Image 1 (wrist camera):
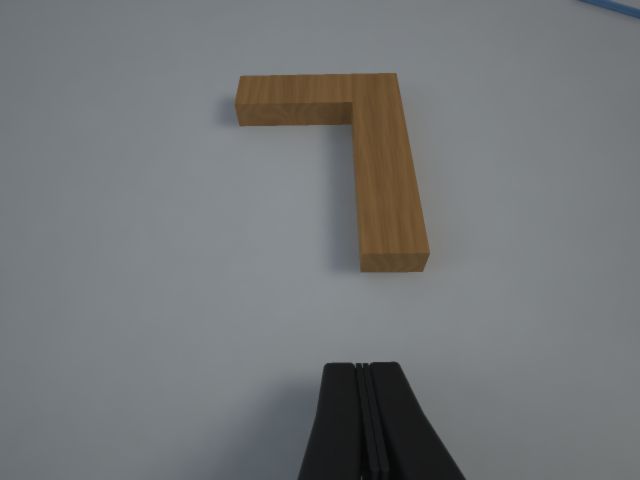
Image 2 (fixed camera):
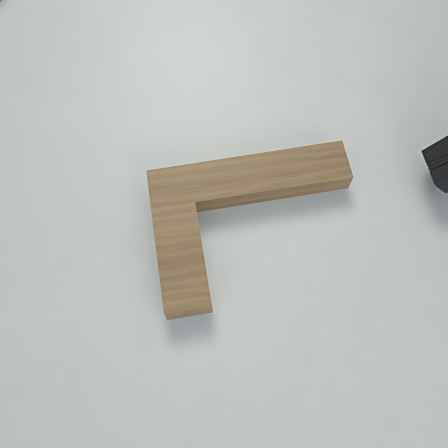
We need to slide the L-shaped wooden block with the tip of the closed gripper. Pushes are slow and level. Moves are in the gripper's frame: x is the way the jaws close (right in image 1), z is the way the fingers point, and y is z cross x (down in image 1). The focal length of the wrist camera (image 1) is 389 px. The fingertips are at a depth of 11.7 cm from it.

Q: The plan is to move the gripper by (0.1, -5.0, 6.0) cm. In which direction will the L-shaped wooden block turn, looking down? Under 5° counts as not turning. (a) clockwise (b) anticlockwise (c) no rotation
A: c
